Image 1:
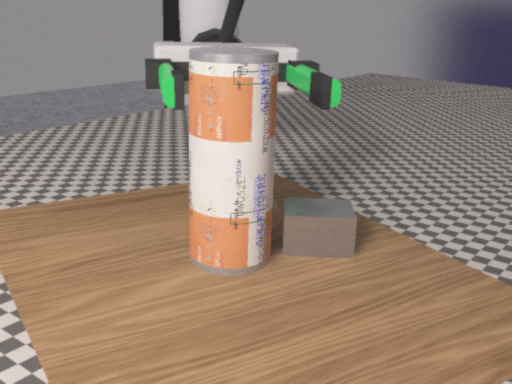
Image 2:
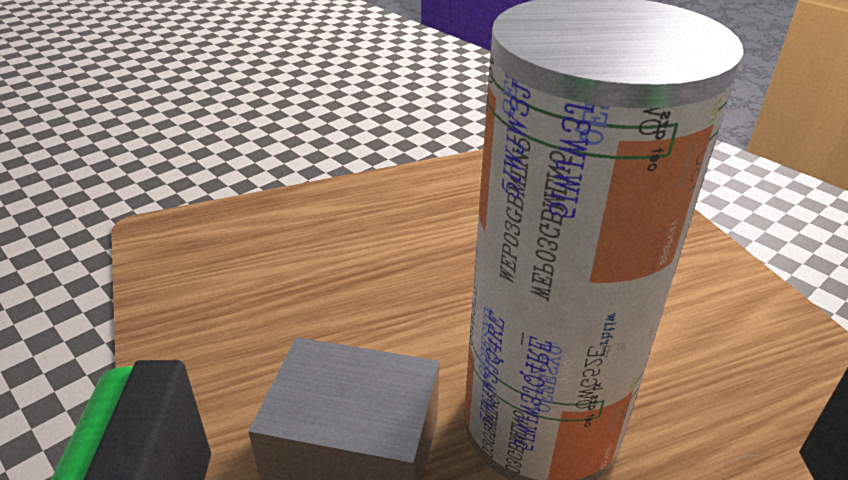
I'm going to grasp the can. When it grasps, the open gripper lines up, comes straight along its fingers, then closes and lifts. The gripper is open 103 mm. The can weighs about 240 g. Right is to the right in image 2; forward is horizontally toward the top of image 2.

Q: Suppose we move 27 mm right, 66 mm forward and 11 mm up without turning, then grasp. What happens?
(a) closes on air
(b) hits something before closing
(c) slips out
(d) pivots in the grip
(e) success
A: e

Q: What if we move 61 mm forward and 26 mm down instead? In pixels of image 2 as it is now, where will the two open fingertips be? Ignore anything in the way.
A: (281, 286) and (675, 286)
